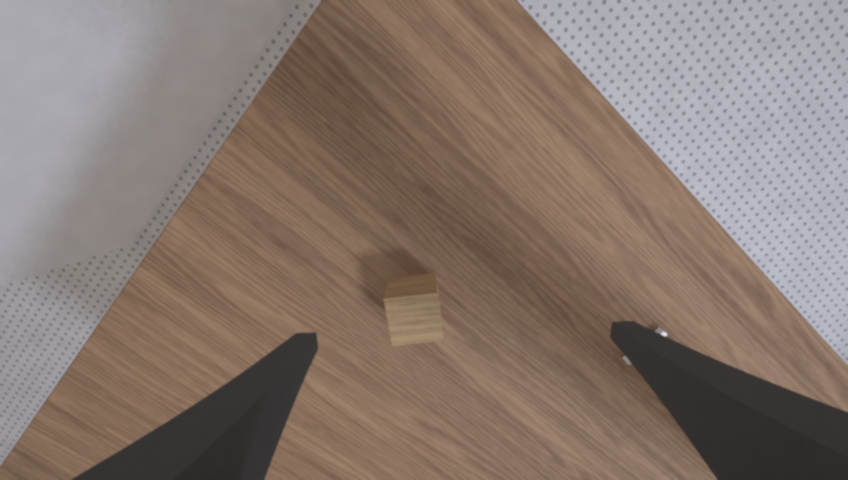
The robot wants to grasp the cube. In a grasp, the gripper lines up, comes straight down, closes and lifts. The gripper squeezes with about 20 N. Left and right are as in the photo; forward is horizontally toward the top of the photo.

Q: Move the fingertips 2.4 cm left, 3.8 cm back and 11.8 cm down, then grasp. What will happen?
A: It's held firmly, and lifts cleanly.

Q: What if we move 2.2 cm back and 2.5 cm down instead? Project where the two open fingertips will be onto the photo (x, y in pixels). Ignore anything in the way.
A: [340, 352] and [570, 344]

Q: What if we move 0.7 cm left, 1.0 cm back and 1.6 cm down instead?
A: [314, 339] and [565, 330]
